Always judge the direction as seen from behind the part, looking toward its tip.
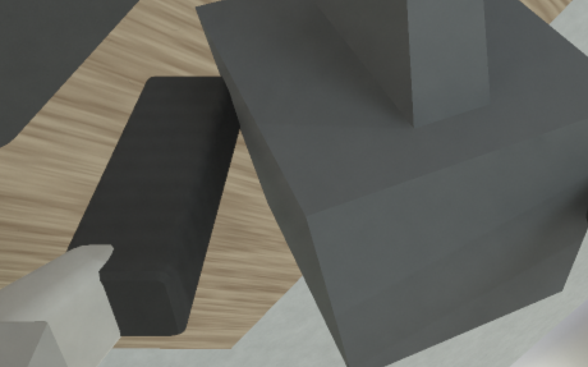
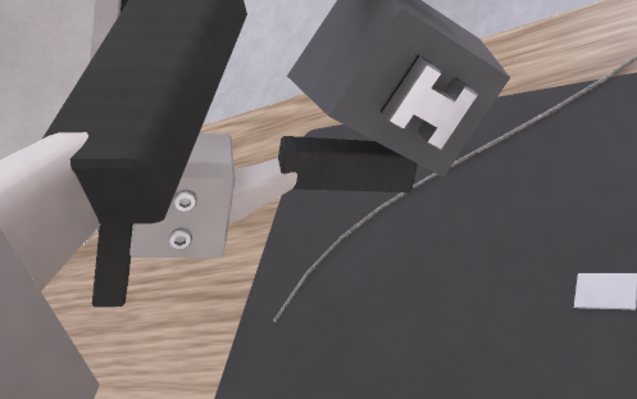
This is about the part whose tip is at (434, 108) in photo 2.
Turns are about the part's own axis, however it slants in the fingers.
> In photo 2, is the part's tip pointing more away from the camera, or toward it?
toward
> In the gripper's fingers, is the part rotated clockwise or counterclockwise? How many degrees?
counterclockwise, 25°
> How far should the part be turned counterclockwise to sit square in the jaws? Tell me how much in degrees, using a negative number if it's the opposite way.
-25
